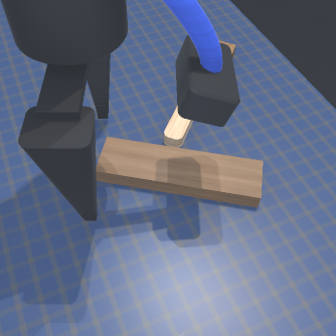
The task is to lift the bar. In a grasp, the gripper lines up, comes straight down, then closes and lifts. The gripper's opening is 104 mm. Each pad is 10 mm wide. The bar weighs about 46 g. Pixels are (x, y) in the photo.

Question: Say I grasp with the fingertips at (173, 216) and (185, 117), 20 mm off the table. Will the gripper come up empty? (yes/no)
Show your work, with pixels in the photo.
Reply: Way in: clear.
Between the pads: nothing. They close 6 mm short of it.
Answer: yes
